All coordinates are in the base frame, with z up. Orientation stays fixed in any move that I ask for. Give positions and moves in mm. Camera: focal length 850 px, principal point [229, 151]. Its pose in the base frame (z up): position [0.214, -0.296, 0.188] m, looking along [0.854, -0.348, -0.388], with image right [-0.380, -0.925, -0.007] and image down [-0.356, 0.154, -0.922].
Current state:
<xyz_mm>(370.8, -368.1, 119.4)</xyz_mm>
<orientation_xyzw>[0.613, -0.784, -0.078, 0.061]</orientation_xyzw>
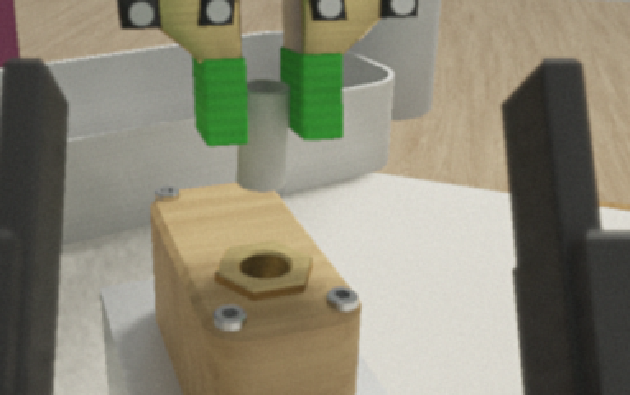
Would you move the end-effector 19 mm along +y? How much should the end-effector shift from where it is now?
(0.0, 19.0, 0.0)
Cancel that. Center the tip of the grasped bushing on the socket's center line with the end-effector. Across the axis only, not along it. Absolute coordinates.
(365.9, -367.0, 119.4)
